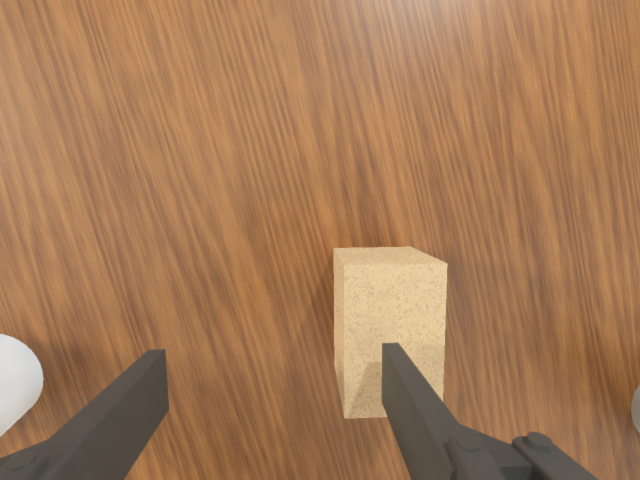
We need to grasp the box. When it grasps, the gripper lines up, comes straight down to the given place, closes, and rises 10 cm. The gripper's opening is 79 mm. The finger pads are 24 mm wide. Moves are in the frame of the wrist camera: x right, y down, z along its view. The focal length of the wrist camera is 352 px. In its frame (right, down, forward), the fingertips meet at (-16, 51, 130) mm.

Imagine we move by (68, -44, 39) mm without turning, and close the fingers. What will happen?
A finger hits the box on the way in.

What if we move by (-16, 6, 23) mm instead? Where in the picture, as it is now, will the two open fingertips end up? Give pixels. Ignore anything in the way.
(154, 372) and (337, 367)

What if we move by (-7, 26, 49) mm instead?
(194, 392) and (350, 387)
